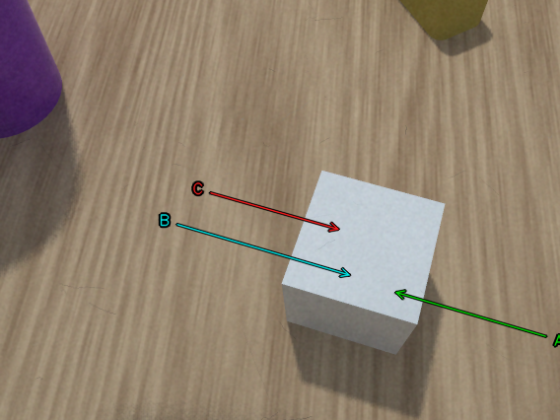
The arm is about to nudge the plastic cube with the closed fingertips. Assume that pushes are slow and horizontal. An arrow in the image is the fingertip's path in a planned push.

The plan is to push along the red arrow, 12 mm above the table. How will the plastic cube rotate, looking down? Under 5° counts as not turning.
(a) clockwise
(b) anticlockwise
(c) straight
a
